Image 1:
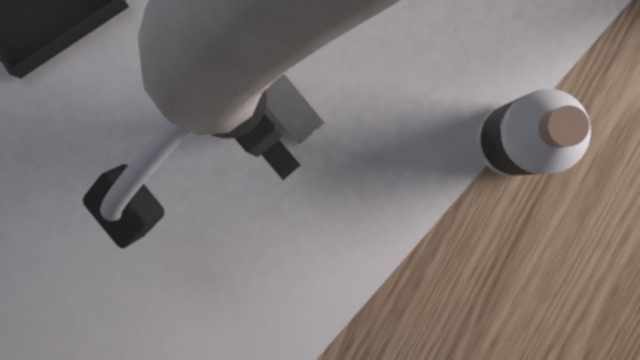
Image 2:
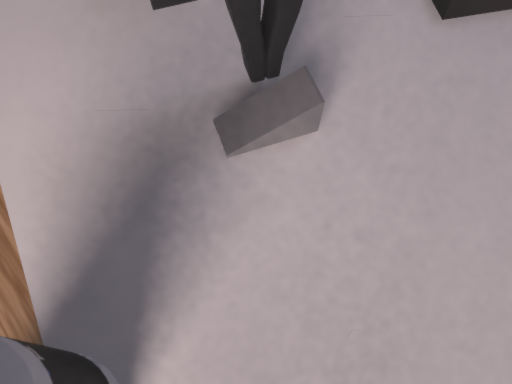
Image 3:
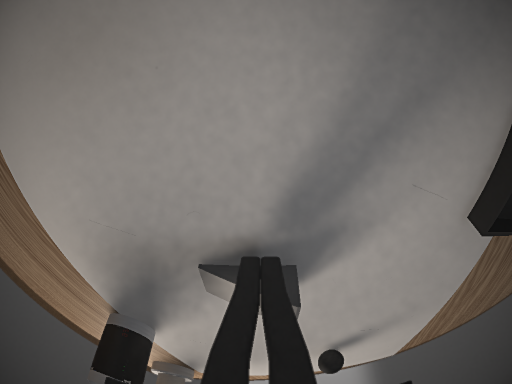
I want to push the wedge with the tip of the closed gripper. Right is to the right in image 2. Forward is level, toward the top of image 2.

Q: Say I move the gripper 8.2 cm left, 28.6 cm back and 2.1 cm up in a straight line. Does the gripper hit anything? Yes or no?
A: Yes
